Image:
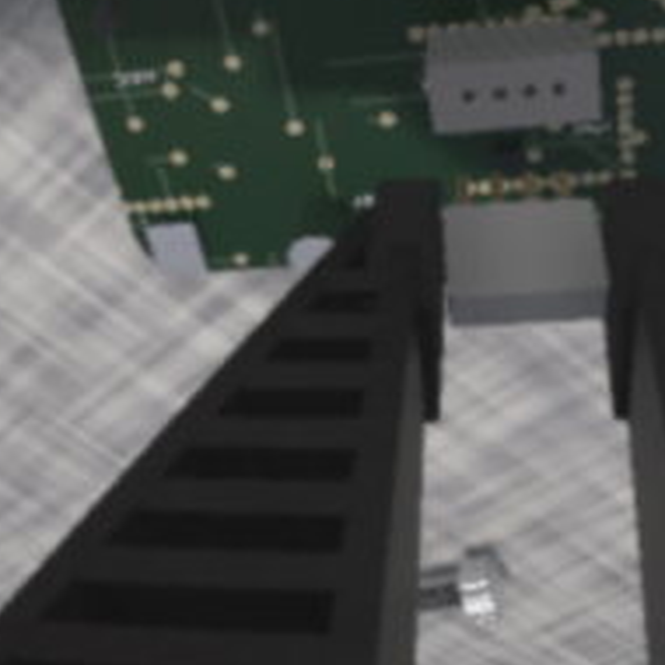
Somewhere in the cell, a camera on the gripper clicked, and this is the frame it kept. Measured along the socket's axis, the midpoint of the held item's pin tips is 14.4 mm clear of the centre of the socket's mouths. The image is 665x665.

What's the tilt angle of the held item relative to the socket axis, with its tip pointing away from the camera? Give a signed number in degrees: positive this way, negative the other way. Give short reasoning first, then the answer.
Tip at (511, 177)
20 mm back along its center line: (528, 303)
If it were straight, that would be at (515, 304)
The difference has a component of 0.7 px nearer to the camera
At about 7.82 px/mm, that's 0.7 / 7.82 = 0.1 mm
Its tail end leans asin(0.1 / 20) = 0° that way
So: 0

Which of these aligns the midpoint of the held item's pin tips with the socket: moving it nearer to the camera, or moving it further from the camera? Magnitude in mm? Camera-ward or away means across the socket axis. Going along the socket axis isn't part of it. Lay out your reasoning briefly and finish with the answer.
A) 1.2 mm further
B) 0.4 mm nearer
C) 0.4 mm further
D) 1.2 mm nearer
Tip at (511, 177), socket at (514, 94)
Gap along the axis ≈ 14.4 mm
Pushed straight in, it lands at (510, 102)
Its miss has a component of 8.4 px further from the camera
Scale that way ≈ 7.24 px/mm
Offset = 8.4 / 7.24 = 1.2 mm
So: D

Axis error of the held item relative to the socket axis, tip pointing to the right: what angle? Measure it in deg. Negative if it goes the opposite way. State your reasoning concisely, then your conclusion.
Tip at (511, 177)
20 mm back along its center line: (528, 303)
If it were straight, that would be at (515, 304)
The difference has a component of 13.4 px to the right
At about 10.65 px/mm, that's 13.4 / 10.65 = 1.3 mm
Its tail end leans asin(1.3 / 20) = 4° that way, so its tip points to the left
So: -4

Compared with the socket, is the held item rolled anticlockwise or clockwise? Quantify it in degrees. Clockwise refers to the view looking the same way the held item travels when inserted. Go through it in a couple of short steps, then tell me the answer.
Across its tip, its midline runs from (456, 179) to (566, 174)
Matched to the socket, that would run from (457, 183) to (566, 170)
So it's rolled about 5° clockwise
So: clockwise, 5°

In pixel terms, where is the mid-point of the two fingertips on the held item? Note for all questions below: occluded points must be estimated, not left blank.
(523, 236)

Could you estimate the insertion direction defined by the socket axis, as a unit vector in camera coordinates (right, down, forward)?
[-0.02, -0.62, 0.79]

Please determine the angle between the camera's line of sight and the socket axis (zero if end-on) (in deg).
33°

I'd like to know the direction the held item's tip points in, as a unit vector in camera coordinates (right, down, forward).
[-0.09, -0.61, 0.79]

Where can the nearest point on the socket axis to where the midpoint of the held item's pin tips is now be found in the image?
(516, 168)
